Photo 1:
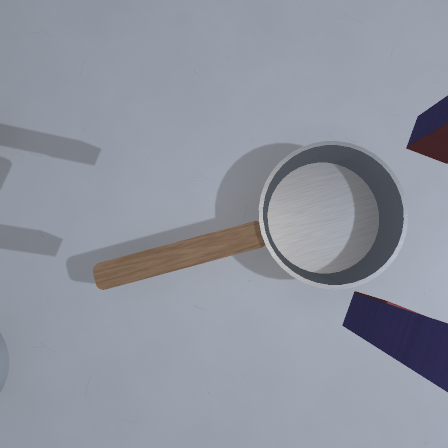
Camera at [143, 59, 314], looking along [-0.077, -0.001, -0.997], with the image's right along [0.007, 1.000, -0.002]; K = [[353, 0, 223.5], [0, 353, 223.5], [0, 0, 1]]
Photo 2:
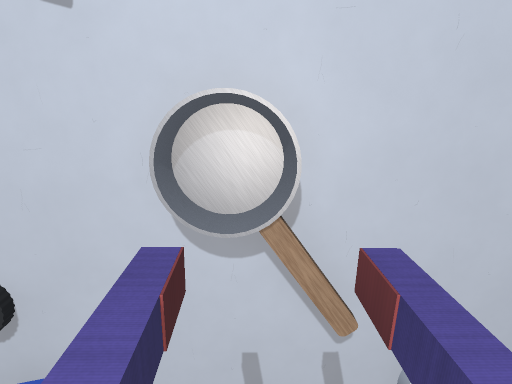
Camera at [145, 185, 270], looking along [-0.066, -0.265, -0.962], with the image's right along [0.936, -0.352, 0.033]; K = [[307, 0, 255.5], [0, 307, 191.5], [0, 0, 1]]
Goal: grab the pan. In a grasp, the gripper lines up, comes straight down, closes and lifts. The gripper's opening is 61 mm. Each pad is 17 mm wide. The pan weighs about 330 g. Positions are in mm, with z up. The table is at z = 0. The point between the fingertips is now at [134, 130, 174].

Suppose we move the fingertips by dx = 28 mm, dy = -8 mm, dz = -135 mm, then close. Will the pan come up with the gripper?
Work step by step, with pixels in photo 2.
Open fingertips: [255, 176] and [333, 177]
Their height above the table: 38 mm
Way in: clear.
Between the pads: nothing. They close 6 mm short of it.
Answer: No
